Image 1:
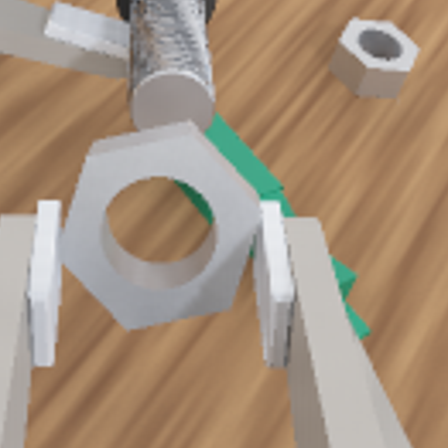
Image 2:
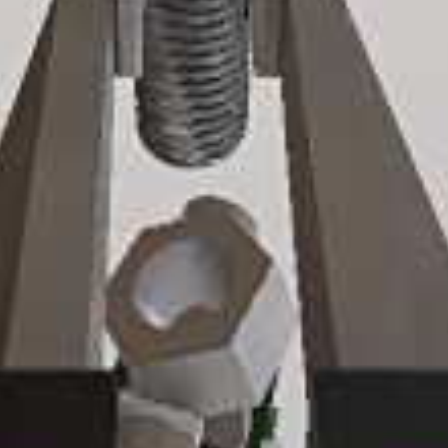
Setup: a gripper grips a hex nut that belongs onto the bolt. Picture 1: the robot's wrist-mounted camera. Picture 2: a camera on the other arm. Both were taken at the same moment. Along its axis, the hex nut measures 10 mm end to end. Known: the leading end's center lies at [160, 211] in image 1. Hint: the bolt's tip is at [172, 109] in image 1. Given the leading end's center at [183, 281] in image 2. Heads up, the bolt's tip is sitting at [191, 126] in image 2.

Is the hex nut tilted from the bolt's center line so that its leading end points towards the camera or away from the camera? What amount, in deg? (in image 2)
Away, 8°

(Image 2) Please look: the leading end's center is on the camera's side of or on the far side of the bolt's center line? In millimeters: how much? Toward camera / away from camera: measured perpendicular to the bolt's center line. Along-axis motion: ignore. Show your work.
Image 2: leading end at [183, 281], bolt at [191, 126]
Image 1: leading end at [160, 211], bolt at [172, 109]
Let g be the gap along the axis, d the offset away from image 2's camera, and s the offset to the right in image 2
s ≈ -0.7 mm
In image 2 it looks 17.1 mm out along the axis: 0.64 g - 0.77 d = 17.1
In image 1 it looks -1.9 mm across the axis (right is positive): 0.94 d + 0.33 s = -1.9
Solving: g = 24.6 mm, d = -1.8 mm
=> Camera's side, 1.8 mm

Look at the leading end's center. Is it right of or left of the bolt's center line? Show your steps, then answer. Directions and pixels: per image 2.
Leading end at [183, 281], bolt at [191, 126]
Gap along the axis ≈ 24.6 mm
Pushed straight on, it lands at [185, 139]
Its miss has a component of 6.5 px left
Scale that way ≈ 9.56 px/mm
Offset = 6.5 / 9.56 = 0.7 mm
=> Left

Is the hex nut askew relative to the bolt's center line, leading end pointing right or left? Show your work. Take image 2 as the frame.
Leading end at [183, 281]
10 mm back along its center line: [210, 340]
If it were straight, that would be at [183, 332]
The difference has a component of 27.0 px right
At about 8.48 px/mm, that's 27.0 / 8.48 = 3.2 mm
Its tail end leans asin(3.2 / 10) = 19° that way, so its leading end points left
=> Left

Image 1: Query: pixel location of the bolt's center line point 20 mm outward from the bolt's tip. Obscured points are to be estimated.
[176, 189]

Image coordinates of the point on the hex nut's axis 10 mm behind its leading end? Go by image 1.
[158, 233]

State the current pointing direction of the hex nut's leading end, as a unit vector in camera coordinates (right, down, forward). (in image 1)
[0.03, -0.13, 0.99]

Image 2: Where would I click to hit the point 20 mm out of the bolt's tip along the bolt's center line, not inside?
[190, 243]

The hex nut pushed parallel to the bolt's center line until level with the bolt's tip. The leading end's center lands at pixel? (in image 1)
[157, 111]

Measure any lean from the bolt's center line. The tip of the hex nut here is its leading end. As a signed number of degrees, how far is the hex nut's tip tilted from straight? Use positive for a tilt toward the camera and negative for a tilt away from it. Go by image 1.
-20°

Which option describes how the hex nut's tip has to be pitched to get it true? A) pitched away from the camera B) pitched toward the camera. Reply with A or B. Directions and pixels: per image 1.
B
